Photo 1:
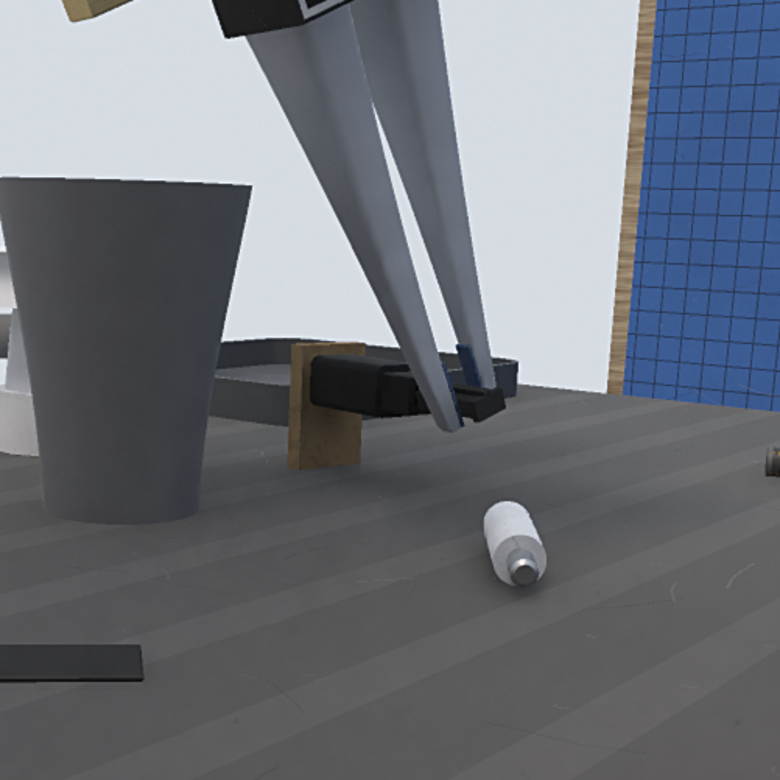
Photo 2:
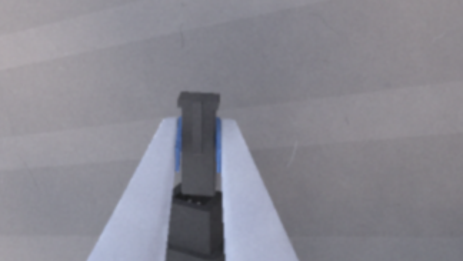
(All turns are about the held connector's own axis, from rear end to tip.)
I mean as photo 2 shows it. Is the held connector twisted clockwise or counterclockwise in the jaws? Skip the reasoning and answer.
Clockwise
